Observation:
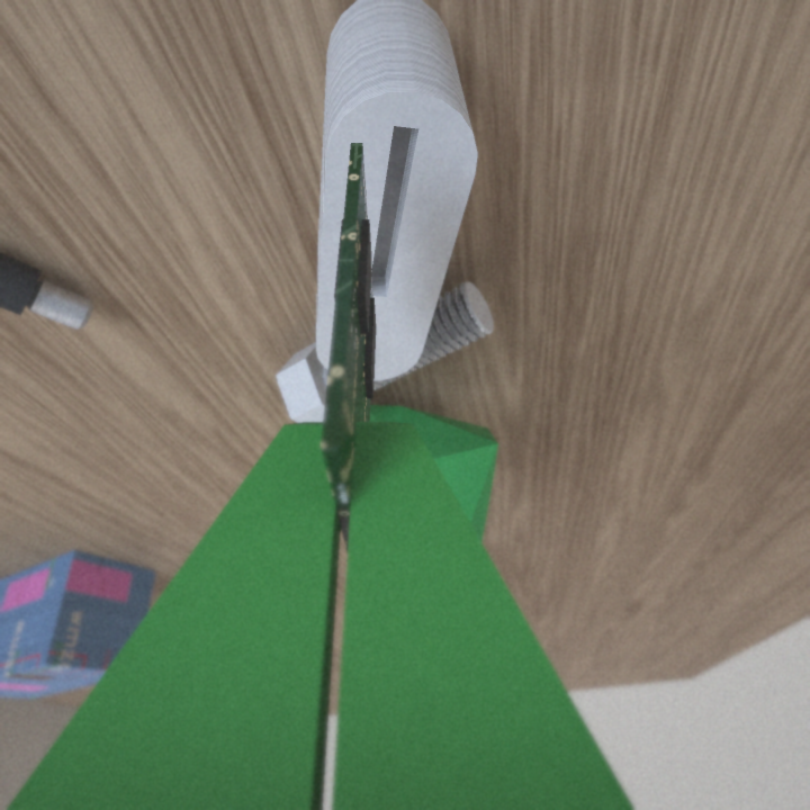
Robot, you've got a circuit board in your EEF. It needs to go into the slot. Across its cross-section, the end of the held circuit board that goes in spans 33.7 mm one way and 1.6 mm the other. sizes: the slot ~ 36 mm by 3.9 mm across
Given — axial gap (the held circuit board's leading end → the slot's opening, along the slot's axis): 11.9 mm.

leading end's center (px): x=364, y=243
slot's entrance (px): x=389, y=224
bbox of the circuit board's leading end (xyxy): [350, 142, 374, 318]
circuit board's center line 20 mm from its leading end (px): x=358, y=340
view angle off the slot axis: 38°
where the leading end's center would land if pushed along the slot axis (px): x=362, y=196

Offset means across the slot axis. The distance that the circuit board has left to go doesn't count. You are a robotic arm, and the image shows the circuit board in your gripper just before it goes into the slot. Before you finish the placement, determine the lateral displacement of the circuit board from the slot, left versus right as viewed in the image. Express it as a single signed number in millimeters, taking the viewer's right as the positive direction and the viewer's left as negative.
-4 mm

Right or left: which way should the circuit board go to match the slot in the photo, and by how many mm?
Right, 4 mm

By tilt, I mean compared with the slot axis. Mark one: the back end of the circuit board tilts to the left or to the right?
left

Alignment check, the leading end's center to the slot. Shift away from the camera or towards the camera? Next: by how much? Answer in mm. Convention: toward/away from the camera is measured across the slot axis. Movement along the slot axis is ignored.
6 mm away

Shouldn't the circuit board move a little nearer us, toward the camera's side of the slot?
No

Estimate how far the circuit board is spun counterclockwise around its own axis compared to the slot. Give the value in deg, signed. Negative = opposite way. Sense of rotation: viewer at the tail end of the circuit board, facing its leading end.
9

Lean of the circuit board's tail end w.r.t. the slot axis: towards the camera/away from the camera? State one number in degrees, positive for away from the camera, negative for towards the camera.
-1
